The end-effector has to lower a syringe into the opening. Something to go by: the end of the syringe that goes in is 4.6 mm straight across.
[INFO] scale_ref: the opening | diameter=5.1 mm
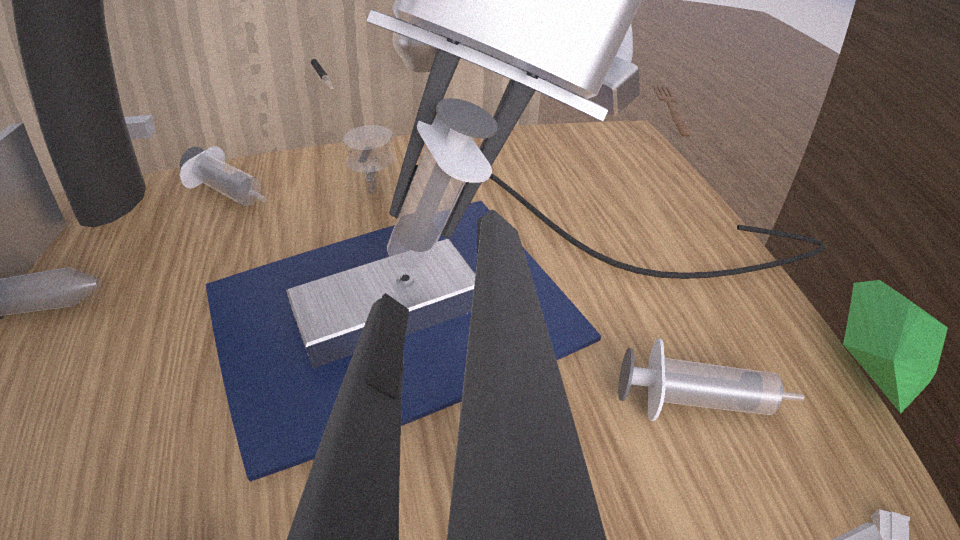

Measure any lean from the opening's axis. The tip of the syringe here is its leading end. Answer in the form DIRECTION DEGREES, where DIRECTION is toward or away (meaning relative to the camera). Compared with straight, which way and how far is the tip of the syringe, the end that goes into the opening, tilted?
away 6
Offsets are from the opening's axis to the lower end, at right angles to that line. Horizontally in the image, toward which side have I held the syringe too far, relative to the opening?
The left.
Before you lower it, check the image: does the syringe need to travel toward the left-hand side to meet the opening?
No
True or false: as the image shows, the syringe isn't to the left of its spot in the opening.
False
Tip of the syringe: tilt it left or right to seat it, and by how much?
Right by 19°
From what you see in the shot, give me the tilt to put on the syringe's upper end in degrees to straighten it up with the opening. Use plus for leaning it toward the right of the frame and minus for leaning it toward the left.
-19°
